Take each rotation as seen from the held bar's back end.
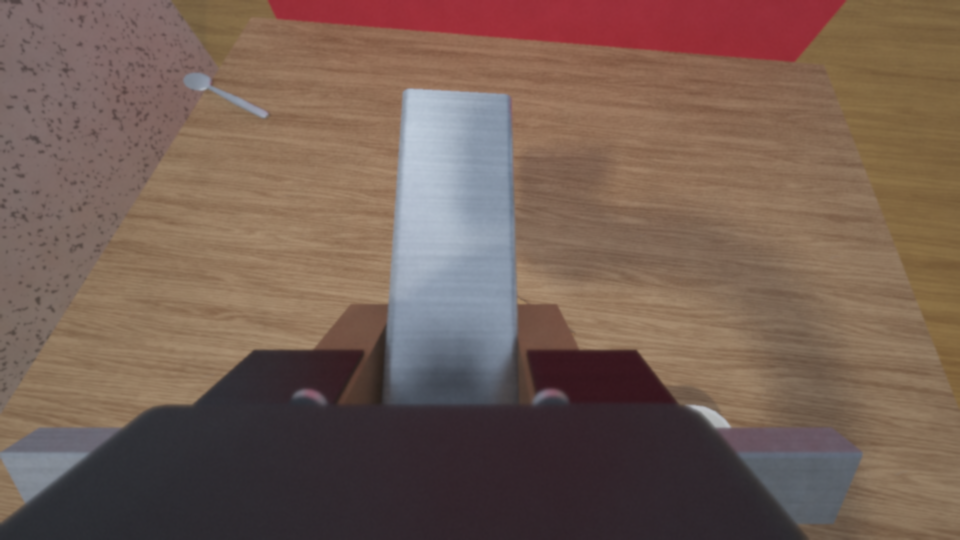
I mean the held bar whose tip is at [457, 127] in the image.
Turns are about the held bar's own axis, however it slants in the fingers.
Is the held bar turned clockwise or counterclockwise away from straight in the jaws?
clockwise
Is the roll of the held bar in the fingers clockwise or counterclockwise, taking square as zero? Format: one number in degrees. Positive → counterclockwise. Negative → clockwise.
-4
